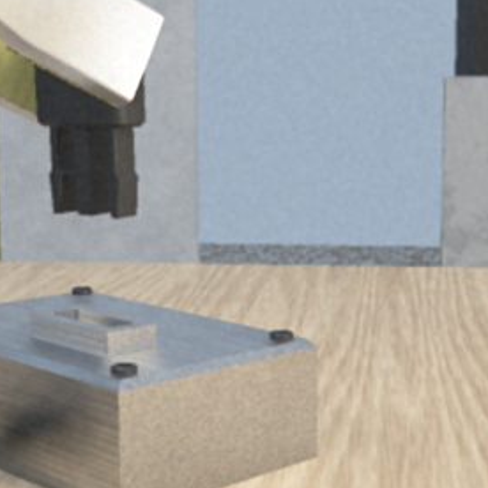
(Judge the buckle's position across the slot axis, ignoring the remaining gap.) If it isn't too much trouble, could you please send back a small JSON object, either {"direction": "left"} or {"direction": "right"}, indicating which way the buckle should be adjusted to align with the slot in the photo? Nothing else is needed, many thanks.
{"direction": "left"}
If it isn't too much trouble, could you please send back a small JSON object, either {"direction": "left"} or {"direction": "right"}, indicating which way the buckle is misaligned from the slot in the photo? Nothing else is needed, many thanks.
{"direction": "right"}
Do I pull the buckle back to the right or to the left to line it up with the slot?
left
